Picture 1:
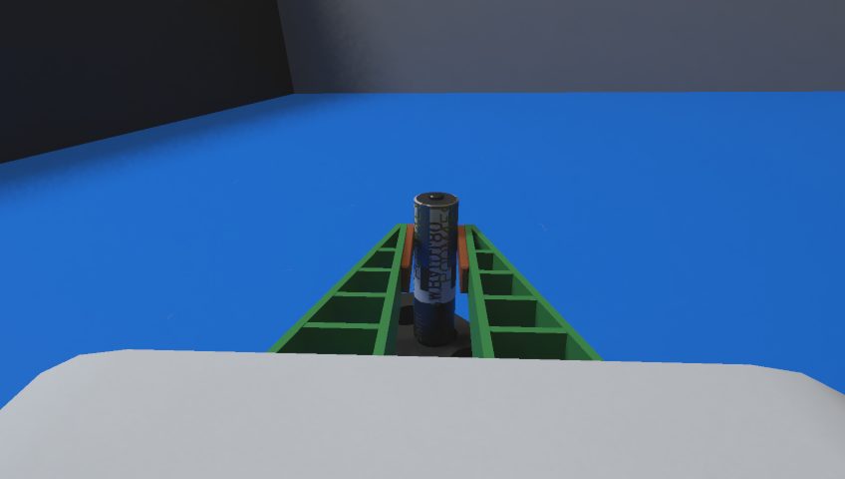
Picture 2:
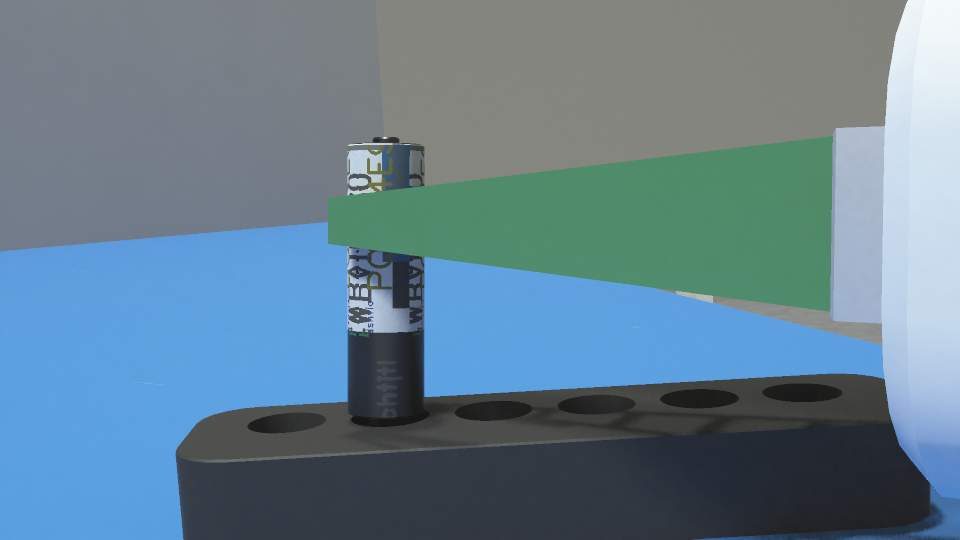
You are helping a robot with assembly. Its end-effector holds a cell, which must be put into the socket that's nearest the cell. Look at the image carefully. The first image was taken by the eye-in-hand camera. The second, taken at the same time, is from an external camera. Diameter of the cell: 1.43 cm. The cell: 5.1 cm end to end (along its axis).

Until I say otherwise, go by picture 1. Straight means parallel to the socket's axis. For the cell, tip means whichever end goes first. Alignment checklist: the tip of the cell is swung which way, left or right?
left
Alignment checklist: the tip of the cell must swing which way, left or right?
right
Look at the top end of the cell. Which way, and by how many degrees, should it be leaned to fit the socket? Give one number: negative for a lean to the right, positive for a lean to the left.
+6.5°
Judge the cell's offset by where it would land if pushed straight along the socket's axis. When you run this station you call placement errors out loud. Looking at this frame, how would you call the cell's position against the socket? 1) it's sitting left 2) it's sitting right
1
